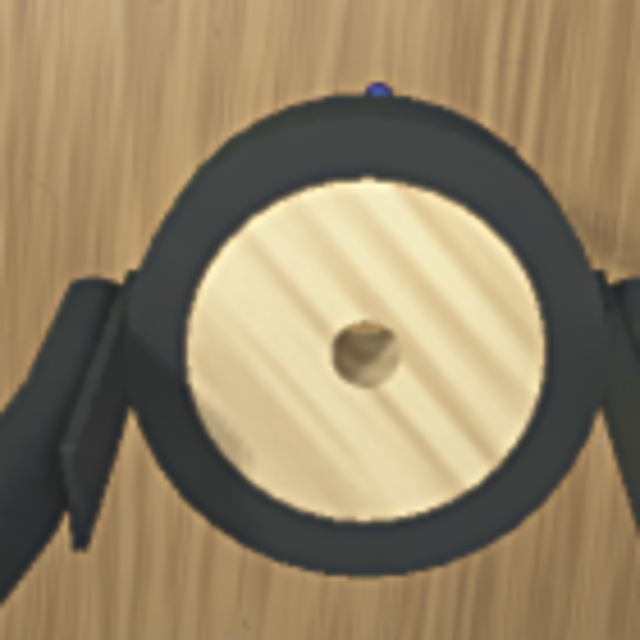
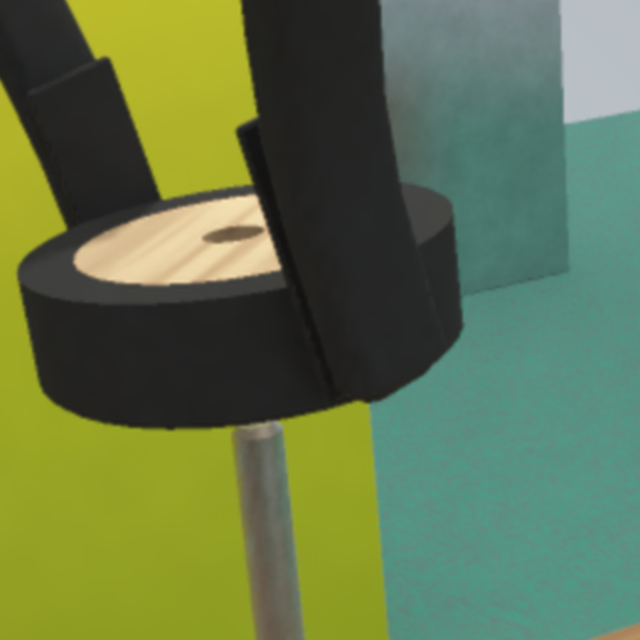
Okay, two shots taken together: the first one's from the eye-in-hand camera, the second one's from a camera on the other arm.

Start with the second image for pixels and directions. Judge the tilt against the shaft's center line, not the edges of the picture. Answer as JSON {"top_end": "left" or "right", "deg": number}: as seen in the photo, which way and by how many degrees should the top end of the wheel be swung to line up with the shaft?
{"top_end": "right", "deg": 2.0}
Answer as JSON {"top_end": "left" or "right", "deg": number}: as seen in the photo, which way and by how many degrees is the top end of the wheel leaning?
{"top_end": "left", "deg": 2.0}
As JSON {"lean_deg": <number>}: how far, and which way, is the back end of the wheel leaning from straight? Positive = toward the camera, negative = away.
{"lean_deg": 2.4}
